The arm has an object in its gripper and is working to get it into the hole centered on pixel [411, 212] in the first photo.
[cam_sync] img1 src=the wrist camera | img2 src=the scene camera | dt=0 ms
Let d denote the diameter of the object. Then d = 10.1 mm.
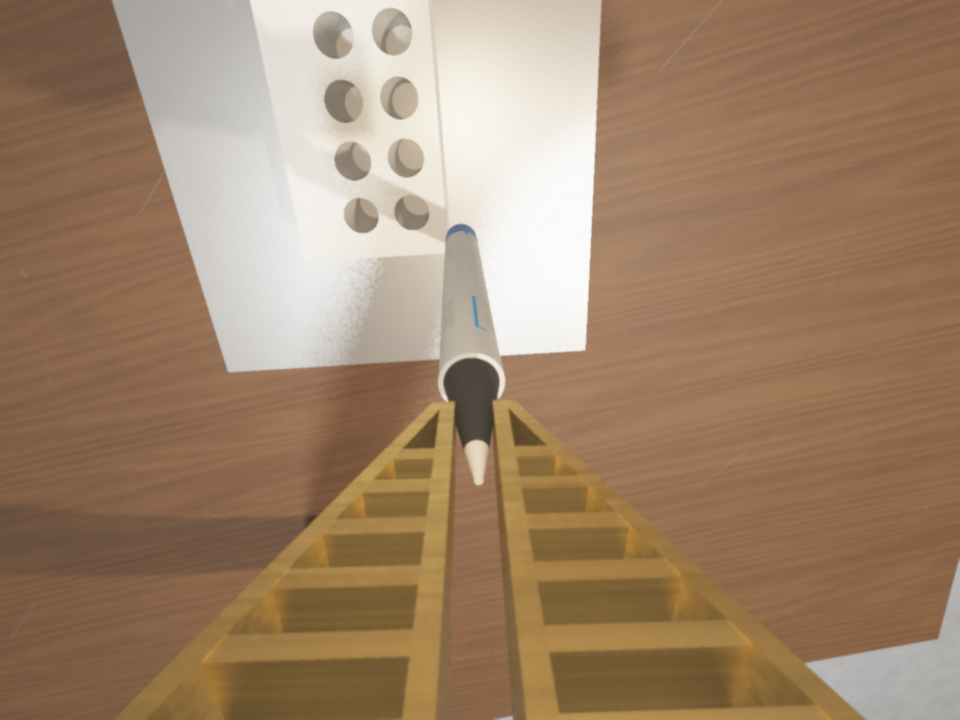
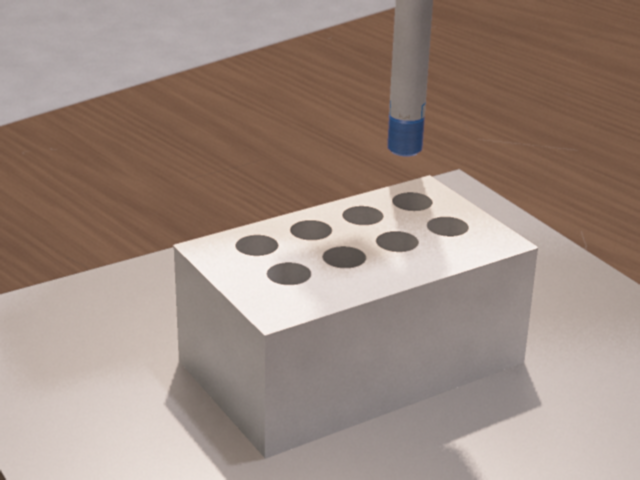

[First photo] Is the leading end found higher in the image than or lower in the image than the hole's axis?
lower
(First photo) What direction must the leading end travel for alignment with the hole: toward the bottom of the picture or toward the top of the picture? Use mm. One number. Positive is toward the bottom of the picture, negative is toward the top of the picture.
-6.9
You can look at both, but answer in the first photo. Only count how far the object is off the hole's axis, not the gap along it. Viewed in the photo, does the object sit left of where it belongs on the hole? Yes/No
No
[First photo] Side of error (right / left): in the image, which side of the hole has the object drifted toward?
Right
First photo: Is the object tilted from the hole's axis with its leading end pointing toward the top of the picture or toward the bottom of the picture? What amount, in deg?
up, 1°
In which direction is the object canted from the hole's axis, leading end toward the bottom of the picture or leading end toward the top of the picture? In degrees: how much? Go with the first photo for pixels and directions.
up, 1°
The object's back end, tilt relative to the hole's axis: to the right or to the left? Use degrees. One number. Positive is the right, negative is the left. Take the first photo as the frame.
1
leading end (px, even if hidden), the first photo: (461, 239)
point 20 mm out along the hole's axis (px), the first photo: (405, 224)
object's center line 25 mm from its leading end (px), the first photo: (462, 260)
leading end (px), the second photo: (404, 150)
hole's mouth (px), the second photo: (412, 201)
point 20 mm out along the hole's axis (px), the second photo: (416, 135)
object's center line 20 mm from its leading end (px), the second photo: (408, 84)
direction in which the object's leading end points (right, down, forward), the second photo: [-0.03, 0.88, 0.47]
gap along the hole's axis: 7.4 mm
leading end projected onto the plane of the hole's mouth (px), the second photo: (403, 173)
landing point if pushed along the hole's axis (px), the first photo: (461, 234)
